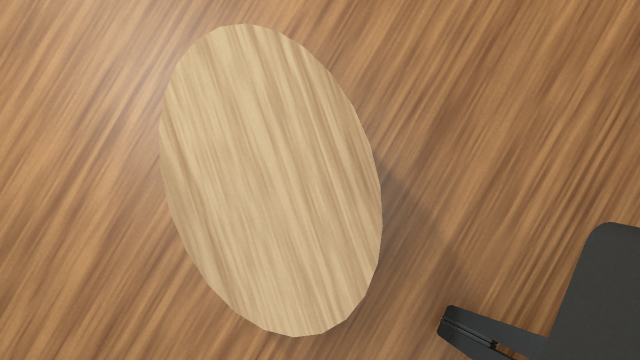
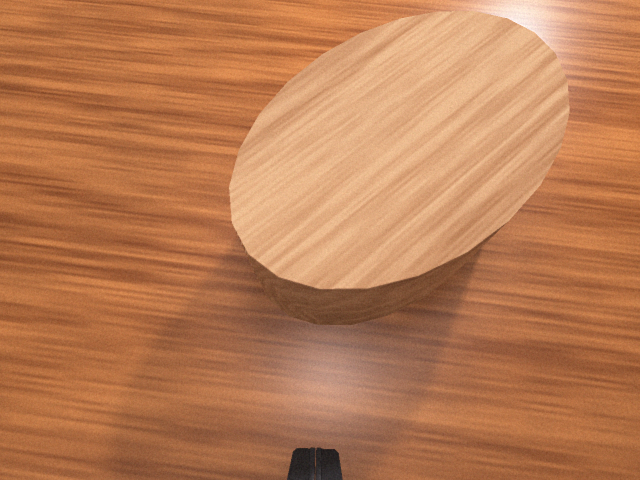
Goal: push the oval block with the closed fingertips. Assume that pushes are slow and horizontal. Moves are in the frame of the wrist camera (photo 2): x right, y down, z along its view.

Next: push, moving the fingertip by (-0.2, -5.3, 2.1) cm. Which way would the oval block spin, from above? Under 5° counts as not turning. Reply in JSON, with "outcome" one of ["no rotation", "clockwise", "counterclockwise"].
{"outcome": "clockwise"}
